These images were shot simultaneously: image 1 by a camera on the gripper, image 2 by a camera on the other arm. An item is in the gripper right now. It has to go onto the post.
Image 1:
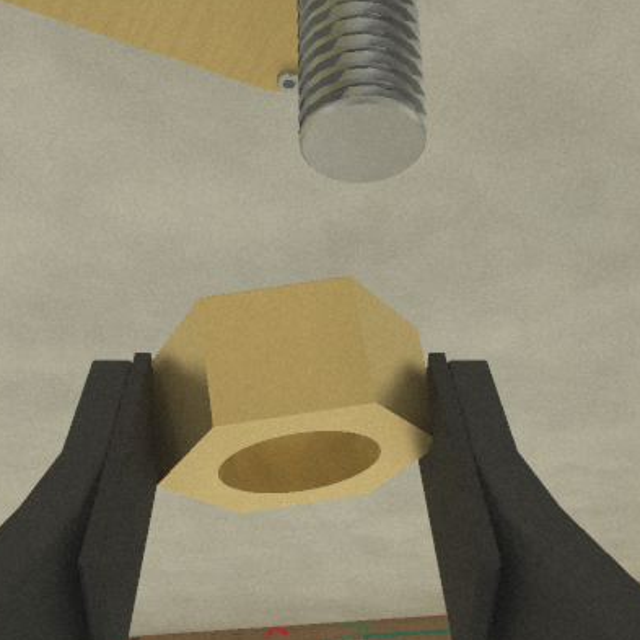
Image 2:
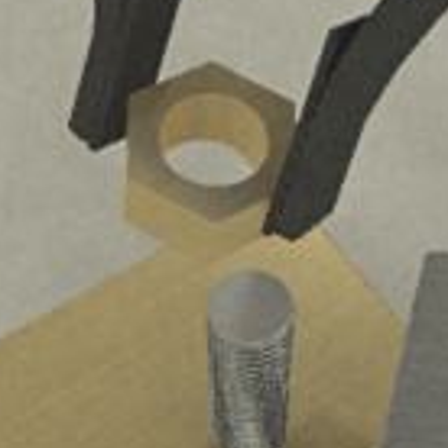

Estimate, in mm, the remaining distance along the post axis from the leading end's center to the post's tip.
28.1 mm
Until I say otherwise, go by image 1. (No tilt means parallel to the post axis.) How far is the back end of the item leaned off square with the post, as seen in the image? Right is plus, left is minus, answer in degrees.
8°
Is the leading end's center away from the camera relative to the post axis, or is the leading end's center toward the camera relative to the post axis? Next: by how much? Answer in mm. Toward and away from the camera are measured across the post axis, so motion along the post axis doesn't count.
2.4 mm toward
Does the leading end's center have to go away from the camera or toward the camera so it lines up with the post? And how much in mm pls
2.4 mm away
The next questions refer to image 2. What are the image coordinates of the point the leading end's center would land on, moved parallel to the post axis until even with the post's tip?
[208, 273]
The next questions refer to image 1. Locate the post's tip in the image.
[362, 145]
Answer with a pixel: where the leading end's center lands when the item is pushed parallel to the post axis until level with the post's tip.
[281, 135]
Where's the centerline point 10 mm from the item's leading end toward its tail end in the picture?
[294, 432]
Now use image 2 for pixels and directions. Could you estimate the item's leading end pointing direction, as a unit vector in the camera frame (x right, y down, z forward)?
[-0.19, 0.55, 0.81]
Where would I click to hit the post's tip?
[250, 305]
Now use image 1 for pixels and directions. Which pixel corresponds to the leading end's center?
[281, 347]
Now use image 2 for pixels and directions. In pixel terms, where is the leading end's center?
[205, 184]
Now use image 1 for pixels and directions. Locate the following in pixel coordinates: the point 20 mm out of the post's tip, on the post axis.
[368, 290]
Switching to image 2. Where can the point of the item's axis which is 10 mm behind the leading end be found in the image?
[211, 151]
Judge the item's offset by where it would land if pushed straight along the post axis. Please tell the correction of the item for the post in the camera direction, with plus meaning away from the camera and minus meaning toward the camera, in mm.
-6.8 mm
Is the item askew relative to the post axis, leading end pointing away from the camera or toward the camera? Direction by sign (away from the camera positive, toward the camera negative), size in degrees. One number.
4
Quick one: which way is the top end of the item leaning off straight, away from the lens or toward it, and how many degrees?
Toward the lens, 4°
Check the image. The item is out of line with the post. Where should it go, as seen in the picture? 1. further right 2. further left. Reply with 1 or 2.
1
